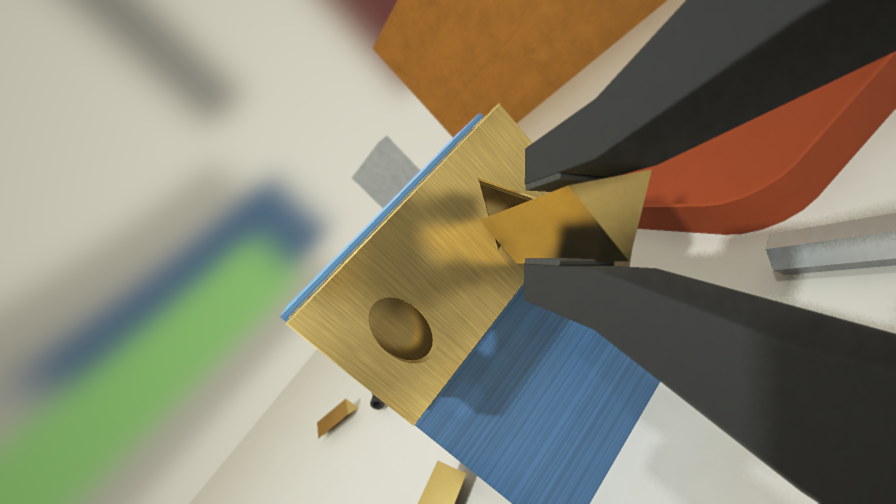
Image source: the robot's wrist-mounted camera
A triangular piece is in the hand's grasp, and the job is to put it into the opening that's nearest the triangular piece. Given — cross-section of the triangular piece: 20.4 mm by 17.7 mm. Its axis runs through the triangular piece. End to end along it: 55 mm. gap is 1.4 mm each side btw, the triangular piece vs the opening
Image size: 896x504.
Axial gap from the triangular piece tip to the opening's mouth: 1 mm
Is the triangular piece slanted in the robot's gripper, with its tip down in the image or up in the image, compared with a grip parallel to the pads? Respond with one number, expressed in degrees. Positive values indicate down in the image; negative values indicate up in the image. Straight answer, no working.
2
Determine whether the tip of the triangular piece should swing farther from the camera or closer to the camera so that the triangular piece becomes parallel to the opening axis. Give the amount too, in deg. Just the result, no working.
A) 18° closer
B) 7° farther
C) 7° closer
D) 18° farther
C
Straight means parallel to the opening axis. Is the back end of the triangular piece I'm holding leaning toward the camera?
Yes.
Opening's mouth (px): [506, 209]
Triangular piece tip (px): [509, 230]
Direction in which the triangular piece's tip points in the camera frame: [-0.24, 0.04, 0.97]
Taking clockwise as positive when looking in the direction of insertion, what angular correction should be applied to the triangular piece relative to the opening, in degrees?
25°
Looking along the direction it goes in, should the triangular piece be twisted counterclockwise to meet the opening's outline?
No.
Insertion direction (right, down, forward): [-0.35, 0.03, 0.94]
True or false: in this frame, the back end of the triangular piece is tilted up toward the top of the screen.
True
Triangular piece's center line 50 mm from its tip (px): [602, 208]
